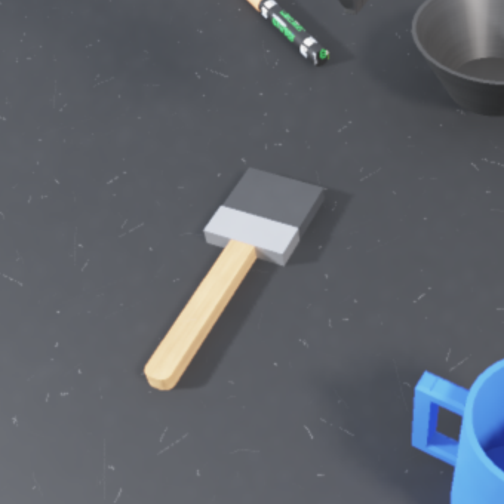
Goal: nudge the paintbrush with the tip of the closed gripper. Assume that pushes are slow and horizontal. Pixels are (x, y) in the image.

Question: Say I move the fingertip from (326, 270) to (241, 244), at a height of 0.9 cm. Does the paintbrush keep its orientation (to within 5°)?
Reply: Yes.

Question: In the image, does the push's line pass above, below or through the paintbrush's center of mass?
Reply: Through it

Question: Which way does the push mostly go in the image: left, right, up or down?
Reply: left
